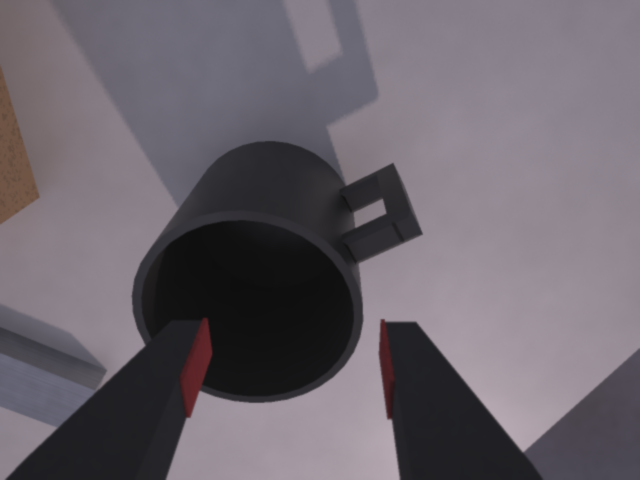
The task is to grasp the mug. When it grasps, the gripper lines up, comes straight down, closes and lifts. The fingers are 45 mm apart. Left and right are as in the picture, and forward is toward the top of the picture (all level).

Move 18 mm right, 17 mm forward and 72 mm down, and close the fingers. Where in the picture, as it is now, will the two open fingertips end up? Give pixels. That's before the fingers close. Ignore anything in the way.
(294, 185) and (413, 184)

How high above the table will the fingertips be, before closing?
63 mm

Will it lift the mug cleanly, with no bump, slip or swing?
No.

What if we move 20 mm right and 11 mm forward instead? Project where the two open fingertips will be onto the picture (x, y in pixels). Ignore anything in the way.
(283, 301) and (461, 302)

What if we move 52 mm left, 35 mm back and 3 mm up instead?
(45, 434) and (196, 436)

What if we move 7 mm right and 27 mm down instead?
(252, 283) and (395, 283)
